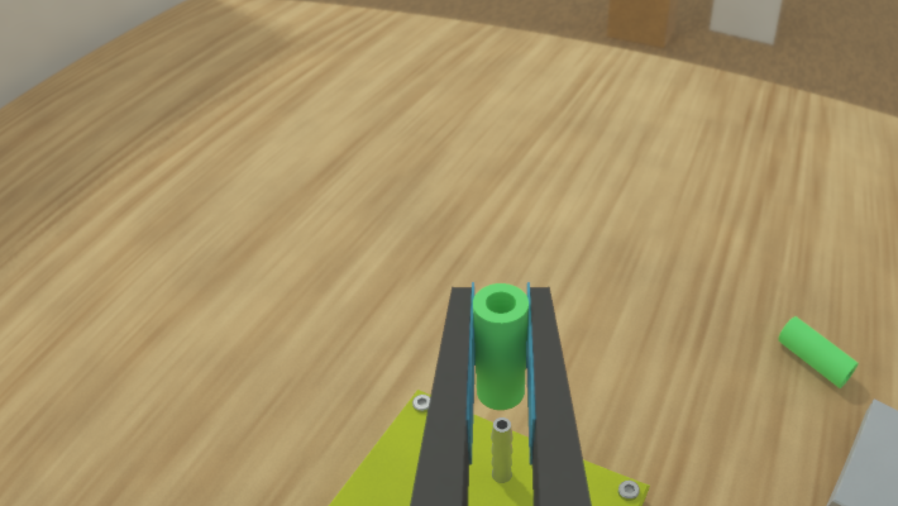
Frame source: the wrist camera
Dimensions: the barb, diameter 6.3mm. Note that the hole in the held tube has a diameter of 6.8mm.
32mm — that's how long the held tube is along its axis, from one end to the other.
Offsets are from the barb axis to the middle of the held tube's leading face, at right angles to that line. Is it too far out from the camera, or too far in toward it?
Too far in toward the camera, 2 mm.
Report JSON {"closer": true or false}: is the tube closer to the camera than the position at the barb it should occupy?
{"closer": true}
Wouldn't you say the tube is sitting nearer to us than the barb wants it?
Yes
